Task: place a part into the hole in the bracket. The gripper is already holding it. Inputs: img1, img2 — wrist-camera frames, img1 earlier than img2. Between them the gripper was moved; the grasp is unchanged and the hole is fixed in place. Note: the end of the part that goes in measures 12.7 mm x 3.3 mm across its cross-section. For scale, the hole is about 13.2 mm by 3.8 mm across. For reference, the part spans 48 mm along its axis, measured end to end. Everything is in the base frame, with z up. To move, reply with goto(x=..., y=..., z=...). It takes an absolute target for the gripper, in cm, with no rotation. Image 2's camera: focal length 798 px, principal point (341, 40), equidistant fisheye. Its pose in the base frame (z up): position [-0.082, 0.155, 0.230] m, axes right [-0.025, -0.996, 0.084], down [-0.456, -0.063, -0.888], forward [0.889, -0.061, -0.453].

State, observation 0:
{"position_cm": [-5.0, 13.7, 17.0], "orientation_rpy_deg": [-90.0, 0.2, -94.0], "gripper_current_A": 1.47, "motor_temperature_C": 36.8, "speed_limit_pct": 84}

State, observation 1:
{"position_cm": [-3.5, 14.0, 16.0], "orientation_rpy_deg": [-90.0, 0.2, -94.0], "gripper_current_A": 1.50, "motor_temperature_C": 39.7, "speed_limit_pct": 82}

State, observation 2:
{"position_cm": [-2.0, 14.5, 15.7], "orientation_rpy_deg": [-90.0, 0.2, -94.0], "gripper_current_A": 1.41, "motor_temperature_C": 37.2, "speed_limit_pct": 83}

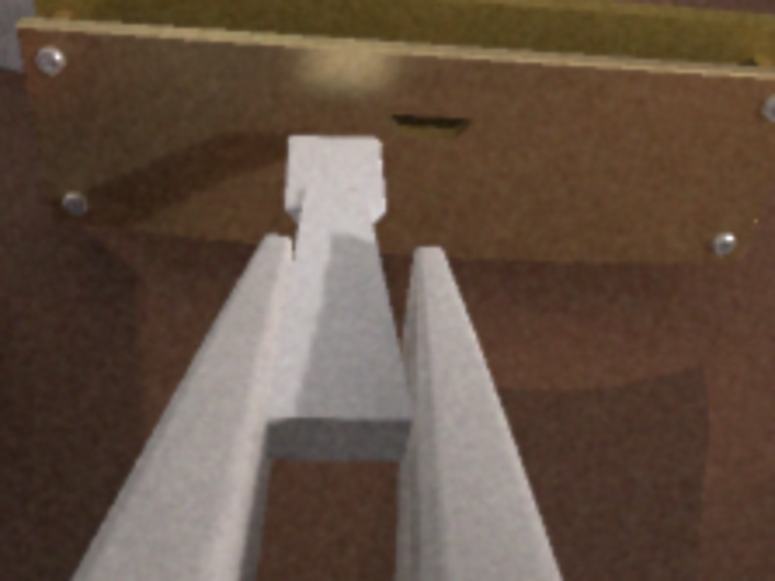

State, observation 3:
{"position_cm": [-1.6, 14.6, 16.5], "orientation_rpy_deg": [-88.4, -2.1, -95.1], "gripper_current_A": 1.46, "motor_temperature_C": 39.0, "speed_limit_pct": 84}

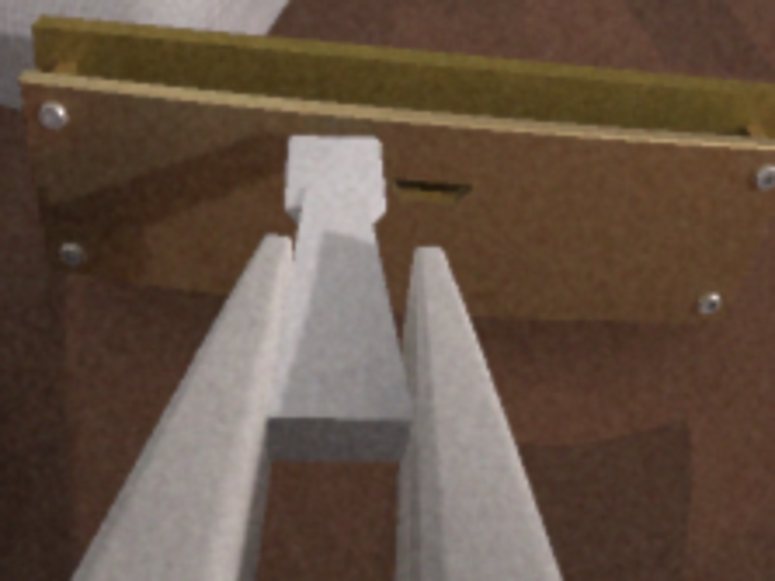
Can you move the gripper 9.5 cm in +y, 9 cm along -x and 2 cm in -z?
goto(x=-10.6, y=24.1, z=14.5)
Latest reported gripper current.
1.46 A
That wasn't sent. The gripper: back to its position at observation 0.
goto(x=-5.0, y=13.7, z=17.0)
